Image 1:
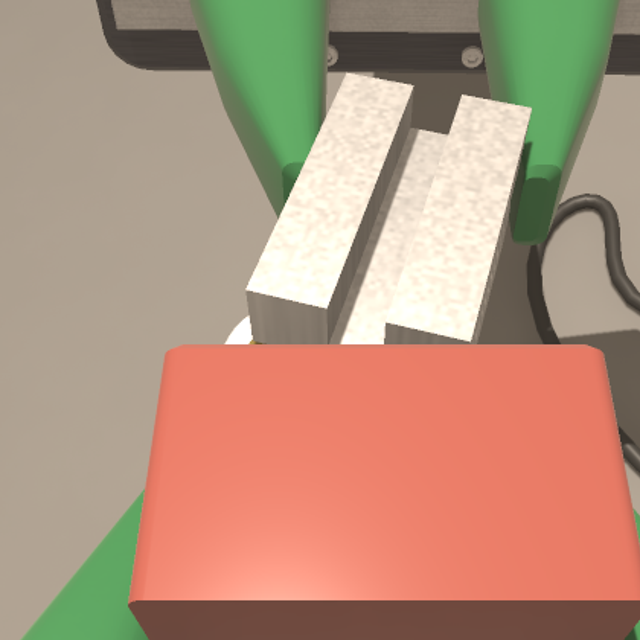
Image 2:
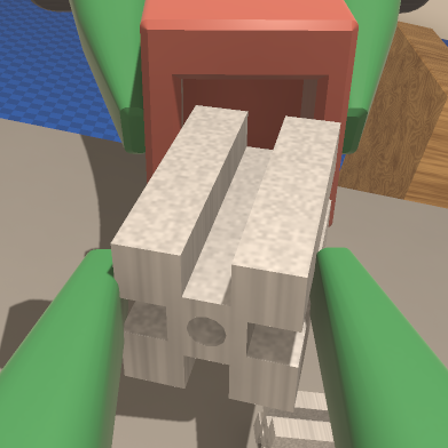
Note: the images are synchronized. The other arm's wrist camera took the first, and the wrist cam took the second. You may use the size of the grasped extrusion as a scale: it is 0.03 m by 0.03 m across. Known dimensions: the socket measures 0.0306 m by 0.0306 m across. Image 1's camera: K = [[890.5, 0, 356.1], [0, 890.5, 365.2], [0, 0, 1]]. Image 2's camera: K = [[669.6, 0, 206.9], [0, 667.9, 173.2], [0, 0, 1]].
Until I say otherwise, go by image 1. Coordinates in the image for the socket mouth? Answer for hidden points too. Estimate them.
(374, 463)
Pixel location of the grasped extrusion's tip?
(354, 381)
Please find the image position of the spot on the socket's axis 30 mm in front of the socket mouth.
(372, 287)
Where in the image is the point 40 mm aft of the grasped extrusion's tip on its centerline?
(420, 191)
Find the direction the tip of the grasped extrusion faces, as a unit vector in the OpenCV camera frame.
[-0.27, 0.78, -0.56]
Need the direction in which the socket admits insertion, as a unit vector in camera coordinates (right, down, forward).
[0.00, 0.83, -0.56]
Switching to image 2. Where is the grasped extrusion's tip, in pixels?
(263, 175)
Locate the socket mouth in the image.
(247, 143)
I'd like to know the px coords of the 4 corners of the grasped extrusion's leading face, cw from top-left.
(195, 105), (340, 122), (326, 240), (197, 219)
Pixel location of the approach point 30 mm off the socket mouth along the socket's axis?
(257, 218)
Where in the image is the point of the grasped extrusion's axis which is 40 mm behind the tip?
(217, 300)
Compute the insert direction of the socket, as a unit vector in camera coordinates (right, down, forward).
[-0.01, -0.53, 0.85]
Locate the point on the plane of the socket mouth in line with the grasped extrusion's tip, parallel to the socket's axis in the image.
(258, 144)
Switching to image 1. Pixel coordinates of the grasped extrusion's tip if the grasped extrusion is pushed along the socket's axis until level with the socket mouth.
(354, 464)
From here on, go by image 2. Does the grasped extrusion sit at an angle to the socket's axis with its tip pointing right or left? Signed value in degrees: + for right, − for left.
+15.9
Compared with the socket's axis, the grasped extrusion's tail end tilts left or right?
Left
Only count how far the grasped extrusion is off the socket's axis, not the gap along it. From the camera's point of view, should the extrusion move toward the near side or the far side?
Toward the near side.
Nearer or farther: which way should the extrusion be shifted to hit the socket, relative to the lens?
Nearer
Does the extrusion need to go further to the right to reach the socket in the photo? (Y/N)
N
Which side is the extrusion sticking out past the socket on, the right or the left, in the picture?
right
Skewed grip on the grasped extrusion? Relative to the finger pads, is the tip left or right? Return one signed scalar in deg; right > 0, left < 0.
+15.8
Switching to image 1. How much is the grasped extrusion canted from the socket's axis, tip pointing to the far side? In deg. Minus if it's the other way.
-1.6
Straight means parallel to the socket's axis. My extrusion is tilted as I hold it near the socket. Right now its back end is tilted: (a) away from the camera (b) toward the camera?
a
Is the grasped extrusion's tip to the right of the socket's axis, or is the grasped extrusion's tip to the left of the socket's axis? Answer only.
Left
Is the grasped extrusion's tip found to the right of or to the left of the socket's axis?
Left
